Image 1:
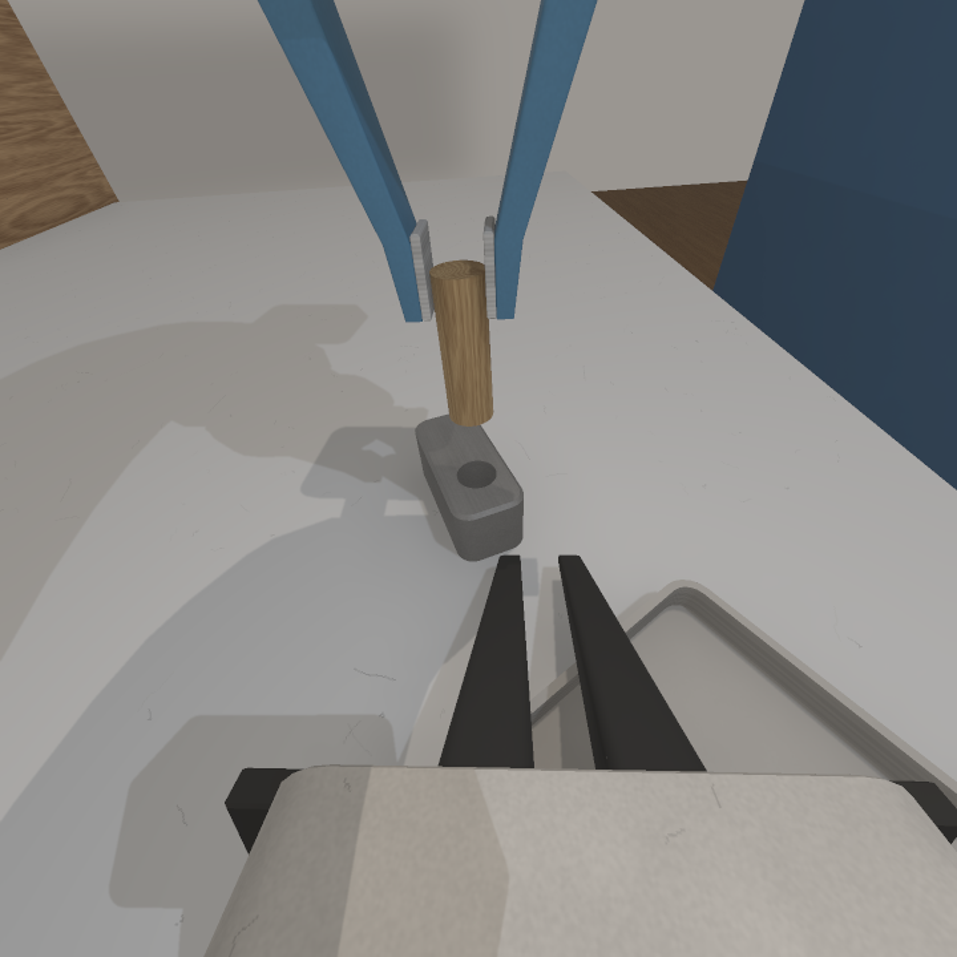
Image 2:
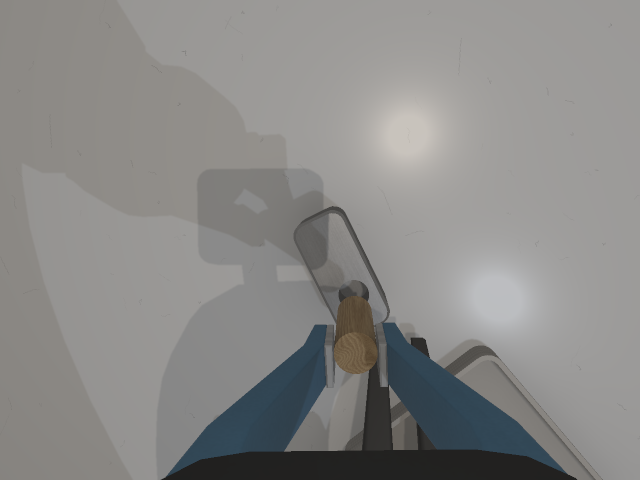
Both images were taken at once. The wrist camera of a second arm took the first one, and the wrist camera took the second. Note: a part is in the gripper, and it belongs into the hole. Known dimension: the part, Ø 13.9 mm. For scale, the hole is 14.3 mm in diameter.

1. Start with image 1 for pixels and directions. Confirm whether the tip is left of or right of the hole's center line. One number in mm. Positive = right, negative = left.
0.0
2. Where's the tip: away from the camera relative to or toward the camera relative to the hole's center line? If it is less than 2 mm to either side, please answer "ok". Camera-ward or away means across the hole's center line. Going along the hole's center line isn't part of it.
ok
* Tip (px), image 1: (471, 412)
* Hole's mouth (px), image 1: (476, 474)
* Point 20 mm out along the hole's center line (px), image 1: (472, 429)
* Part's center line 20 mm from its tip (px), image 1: (465, 354)
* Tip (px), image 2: (354, 312)
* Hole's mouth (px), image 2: (353, 294)
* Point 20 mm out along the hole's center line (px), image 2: (354, 307)
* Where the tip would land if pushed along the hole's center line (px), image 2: (353, 294)
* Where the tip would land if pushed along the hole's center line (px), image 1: (476, 474)
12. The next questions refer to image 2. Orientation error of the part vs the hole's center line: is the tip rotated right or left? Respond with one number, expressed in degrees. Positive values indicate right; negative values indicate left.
0
